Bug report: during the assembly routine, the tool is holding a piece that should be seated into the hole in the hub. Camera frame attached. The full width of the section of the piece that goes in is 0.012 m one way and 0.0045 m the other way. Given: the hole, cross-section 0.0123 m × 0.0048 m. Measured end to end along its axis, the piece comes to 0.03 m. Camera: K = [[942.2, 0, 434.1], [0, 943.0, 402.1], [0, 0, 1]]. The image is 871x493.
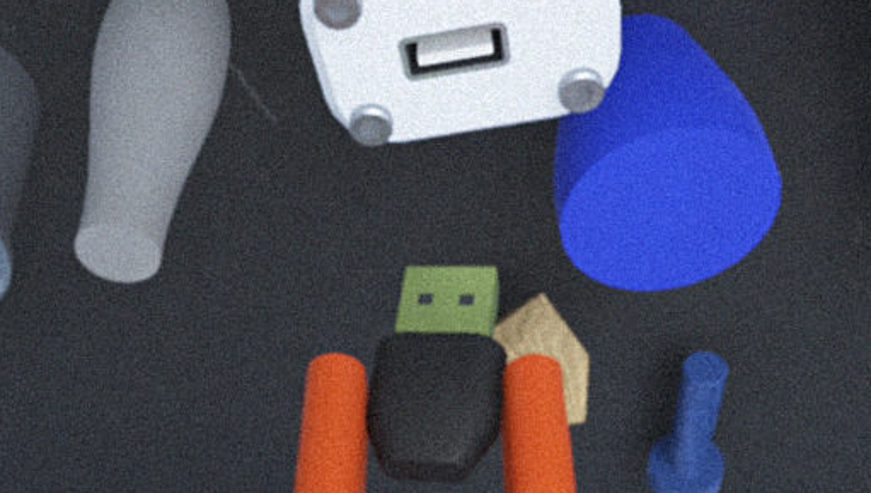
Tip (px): (452, 277)
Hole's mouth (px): (454, 52)
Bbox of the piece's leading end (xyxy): [405, 265, 499, 288]
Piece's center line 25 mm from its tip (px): (429, 438)
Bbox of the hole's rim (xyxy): [403, 26, 504, 76]
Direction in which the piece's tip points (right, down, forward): [0.12, -0.83, 0.54]
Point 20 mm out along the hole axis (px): (462, 154)
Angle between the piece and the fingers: 9 degrees
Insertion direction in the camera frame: [-0.03, -0.81, 0.59]
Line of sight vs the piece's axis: 49 degrees
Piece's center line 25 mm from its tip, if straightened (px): (462, 433)

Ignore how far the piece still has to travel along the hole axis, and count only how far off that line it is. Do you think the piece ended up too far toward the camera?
No

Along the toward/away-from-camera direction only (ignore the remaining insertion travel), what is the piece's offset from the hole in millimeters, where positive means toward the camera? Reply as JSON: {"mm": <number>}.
{"mm": -19.9}

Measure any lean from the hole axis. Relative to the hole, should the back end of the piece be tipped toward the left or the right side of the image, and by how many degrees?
Toward the right side, 9 degrees

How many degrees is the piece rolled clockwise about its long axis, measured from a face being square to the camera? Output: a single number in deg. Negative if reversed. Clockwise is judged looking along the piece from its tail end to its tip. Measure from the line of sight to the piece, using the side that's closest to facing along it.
-12

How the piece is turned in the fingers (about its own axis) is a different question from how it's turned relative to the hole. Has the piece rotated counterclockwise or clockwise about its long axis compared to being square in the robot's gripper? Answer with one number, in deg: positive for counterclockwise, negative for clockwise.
7

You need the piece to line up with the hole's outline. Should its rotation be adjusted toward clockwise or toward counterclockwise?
It should be adjusted toward counterclockwise.

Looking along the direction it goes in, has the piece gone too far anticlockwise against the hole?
No

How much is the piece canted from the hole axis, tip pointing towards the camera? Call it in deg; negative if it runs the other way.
2

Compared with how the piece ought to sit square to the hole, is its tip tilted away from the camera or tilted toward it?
Toward it
